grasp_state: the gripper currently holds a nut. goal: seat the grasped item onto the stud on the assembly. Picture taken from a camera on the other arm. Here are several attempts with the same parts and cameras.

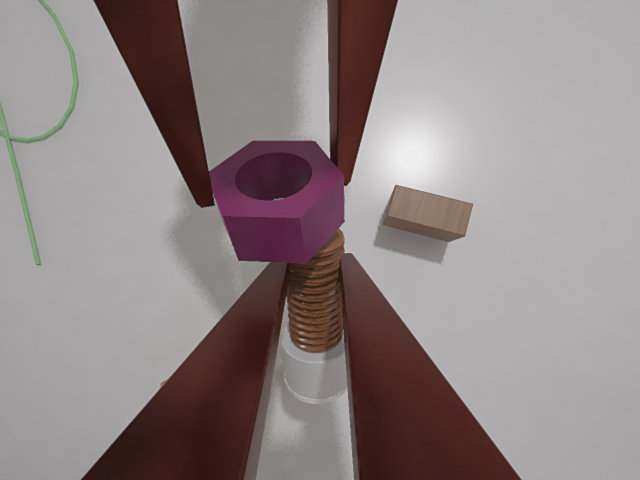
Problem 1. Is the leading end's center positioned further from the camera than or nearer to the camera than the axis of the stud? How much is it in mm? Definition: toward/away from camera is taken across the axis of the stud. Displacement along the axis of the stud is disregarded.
nearer, 2 mm
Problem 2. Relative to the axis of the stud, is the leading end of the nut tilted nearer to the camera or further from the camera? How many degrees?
further, 16°
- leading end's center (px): (282, 220)
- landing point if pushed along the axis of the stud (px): (283, 239)
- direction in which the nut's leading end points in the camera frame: [0.05, 0.68, 0.73]

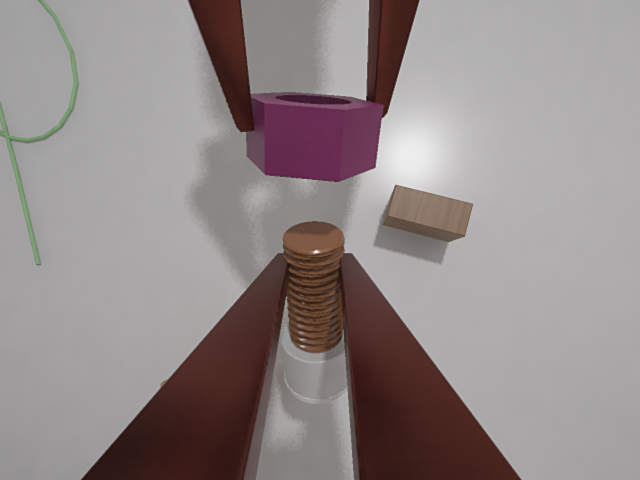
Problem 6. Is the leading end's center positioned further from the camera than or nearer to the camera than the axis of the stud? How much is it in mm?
further, 2 mm
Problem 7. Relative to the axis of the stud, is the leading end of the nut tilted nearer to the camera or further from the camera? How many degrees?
nearer, 5°
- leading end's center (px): (310, 162)
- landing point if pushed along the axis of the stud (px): (312, 231)
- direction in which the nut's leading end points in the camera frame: [-0.06, 0.90, 0.44]

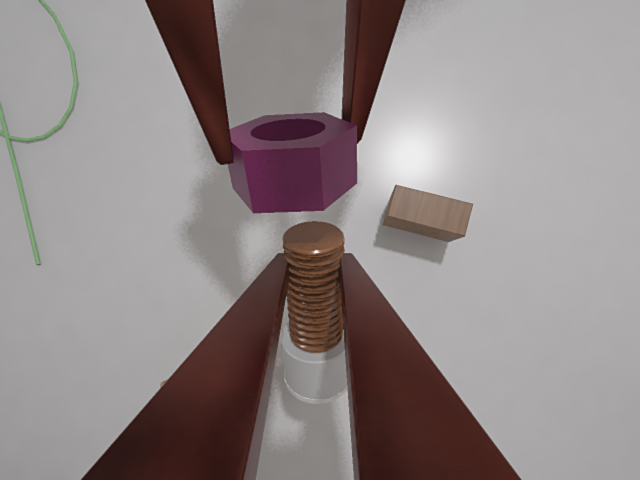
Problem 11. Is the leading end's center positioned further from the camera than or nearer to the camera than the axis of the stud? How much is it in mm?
further, 3 mm
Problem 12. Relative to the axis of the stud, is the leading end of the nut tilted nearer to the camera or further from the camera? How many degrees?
further, 1°
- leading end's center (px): (294, 186)
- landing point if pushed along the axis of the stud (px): (297, 231)
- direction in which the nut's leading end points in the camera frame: [0.06, 0.84, 0.54]

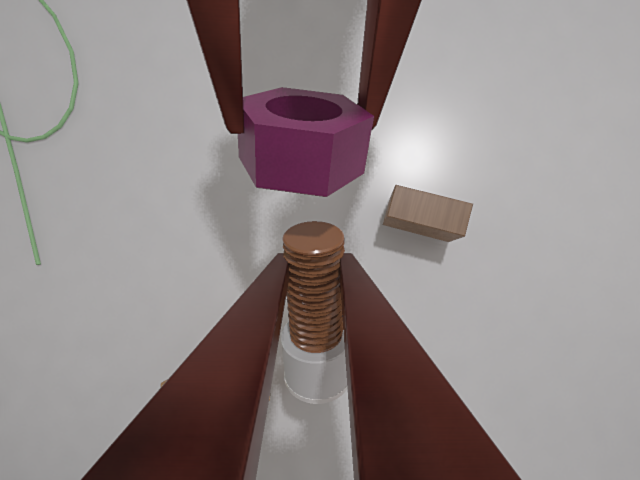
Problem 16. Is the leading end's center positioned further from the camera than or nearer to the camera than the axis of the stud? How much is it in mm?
further, 5 mm
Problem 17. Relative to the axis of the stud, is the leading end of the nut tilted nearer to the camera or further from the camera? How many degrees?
further, 6°
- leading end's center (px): (301, 166)
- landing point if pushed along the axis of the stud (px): (304, 228)
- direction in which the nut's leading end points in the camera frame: [-0.09, 0.80, 0.60]

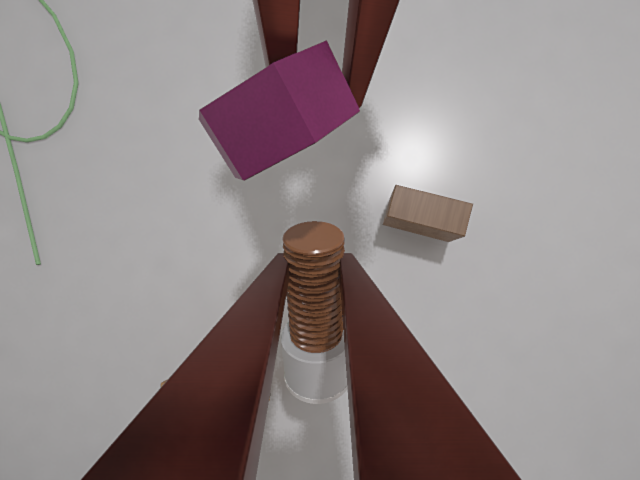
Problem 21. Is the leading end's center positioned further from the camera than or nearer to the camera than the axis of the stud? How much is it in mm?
nearer, 9 mm
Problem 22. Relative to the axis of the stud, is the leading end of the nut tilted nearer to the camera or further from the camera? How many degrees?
nearer, 11°
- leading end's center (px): (294, 147)
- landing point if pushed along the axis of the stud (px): (300, 248)
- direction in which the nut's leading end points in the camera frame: [0.47, 0.82, 0.32]

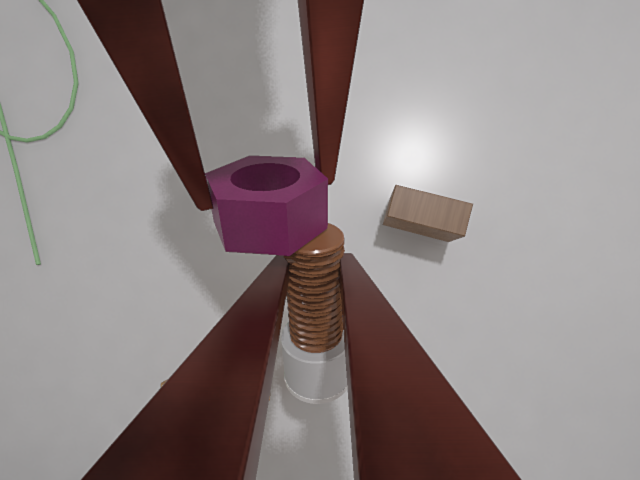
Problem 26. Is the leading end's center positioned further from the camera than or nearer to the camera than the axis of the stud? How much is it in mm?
further, 7 mm
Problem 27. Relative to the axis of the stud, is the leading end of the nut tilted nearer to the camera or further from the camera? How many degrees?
further, 2°
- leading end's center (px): (270, 225)
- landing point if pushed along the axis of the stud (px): (270, 228)
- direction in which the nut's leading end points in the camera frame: [0.00, 0.84, 0.55]
